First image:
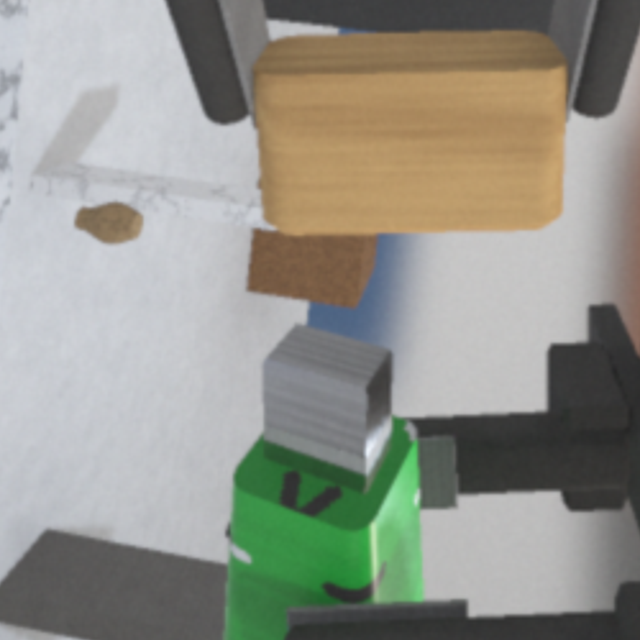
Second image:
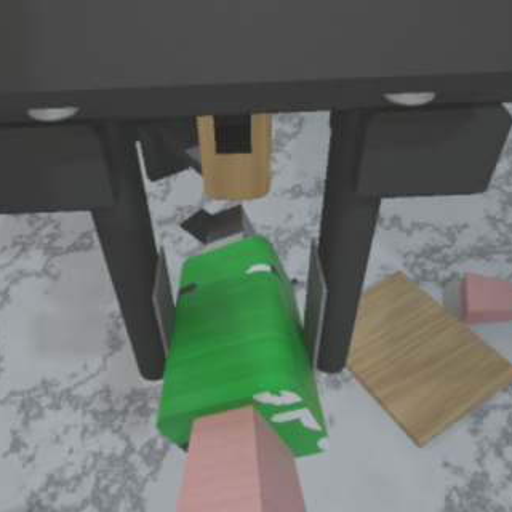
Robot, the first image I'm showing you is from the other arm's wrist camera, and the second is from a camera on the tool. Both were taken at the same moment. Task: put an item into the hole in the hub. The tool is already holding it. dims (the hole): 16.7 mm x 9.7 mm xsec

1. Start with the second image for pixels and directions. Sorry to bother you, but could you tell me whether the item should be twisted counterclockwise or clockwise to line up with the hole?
Clockwise

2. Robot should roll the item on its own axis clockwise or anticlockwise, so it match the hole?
clockwise

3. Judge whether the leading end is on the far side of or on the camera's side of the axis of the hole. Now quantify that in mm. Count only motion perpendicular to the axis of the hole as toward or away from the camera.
17 mm to the far side

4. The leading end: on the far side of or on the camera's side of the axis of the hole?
Far side

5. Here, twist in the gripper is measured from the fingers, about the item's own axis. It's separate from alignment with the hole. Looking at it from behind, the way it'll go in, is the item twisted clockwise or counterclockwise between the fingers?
counterclockwise

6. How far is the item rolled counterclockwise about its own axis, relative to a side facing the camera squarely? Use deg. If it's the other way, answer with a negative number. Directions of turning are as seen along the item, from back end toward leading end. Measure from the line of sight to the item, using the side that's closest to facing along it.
+21.1

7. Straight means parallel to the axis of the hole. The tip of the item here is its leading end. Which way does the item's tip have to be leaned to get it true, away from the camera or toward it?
Away
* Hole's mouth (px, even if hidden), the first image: (449, 205)
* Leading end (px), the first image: (328, 353)
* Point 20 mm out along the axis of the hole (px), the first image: (450, 336)
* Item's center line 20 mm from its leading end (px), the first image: (328, 471)
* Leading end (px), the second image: (237, 231)
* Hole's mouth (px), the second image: (232, 123)
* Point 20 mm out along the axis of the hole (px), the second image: (234, 164)
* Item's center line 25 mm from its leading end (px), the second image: (240, 306)
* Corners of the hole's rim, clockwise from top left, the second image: (211, 91), (250, 89), (251, 153), (215, 154)
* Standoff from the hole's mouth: 23 mm
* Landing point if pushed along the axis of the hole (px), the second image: (235, 182)
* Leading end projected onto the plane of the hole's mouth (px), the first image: (321, 207)

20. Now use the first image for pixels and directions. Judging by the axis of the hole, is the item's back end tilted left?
Yes
